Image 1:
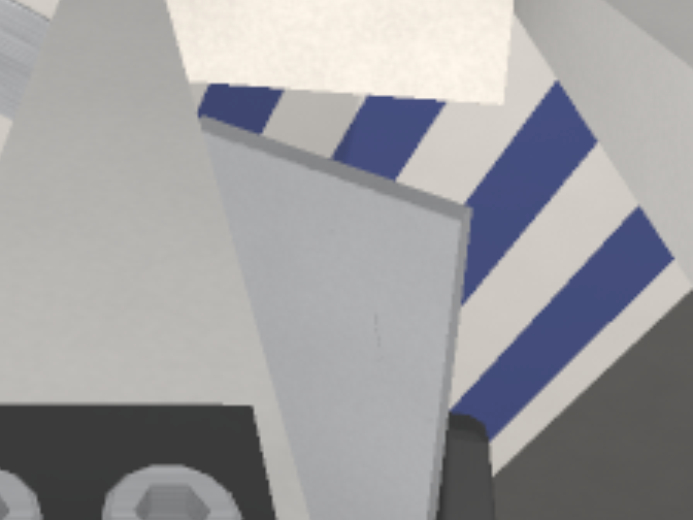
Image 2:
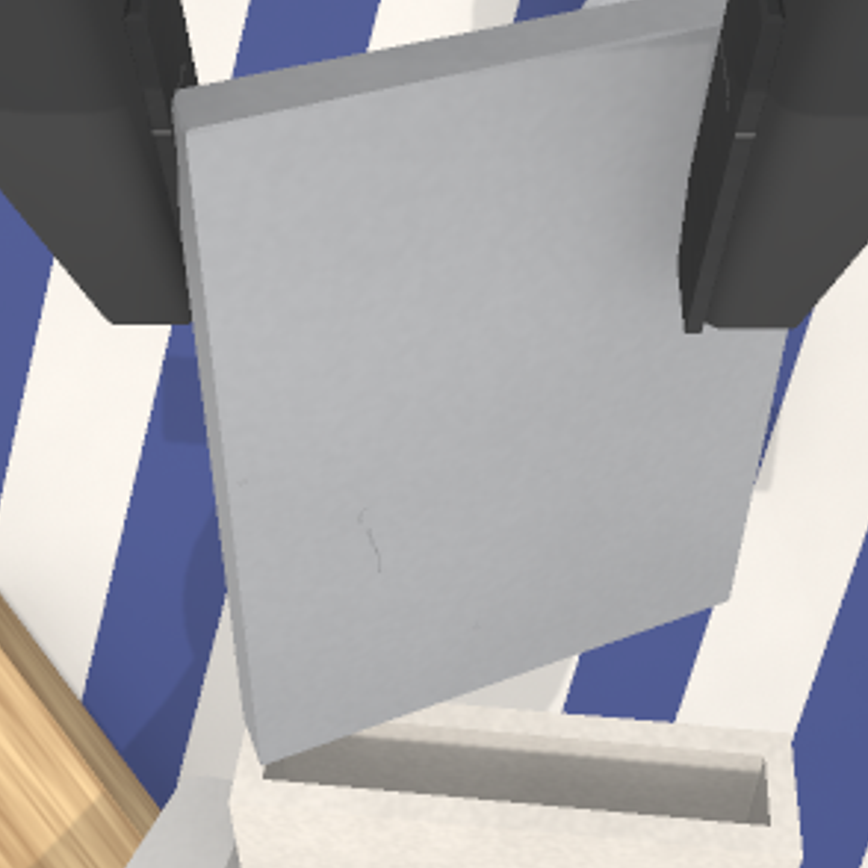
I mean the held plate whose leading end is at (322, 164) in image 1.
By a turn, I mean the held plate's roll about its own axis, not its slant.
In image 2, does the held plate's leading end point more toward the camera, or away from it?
Away

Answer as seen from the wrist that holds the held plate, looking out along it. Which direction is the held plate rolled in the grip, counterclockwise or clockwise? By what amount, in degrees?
23.5° counterclockwise

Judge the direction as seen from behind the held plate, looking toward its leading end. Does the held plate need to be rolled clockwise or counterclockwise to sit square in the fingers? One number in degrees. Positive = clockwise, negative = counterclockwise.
23.5

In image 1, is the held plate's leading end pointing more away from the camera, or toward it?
Toward
